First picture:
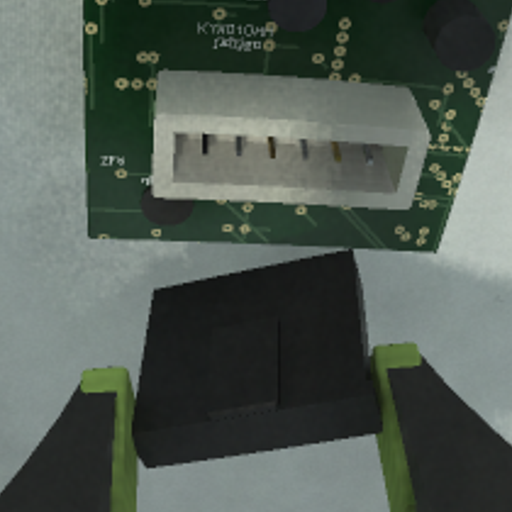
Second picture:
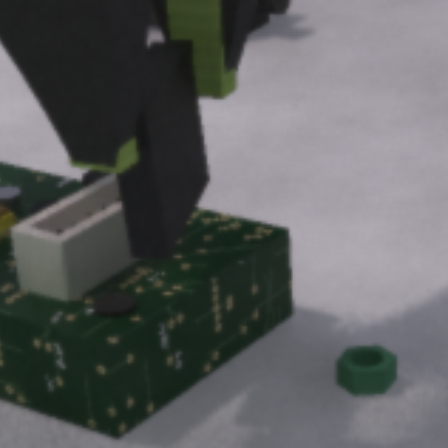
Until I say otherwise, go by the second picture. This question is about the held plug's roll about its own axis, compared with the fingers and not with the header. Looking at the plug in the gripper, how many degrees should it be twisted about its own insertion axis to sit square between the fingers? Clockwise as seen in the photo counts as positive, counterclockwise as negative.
13°

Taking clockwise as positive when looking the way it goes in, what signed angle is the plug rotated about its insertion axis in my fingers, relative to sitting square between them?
-13°

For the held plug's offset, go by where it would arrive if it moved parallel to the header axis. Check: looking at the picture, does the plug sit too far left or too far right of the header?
Too far right

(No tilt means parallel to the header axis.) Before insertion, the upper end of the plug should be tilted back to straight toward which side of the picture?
Right

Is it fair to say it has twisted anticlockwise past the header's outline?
Yes

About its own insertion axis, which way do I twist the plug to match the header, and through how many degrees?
Clockwise, through 22 degrees.

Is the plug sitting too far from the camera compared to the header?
No

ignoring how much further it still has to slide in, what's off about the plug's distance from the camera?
it's too close

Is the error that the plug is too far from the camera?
No

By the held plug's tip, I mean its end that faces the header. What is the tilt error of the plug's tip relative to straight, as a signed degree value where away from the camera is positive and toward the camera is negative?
+3°
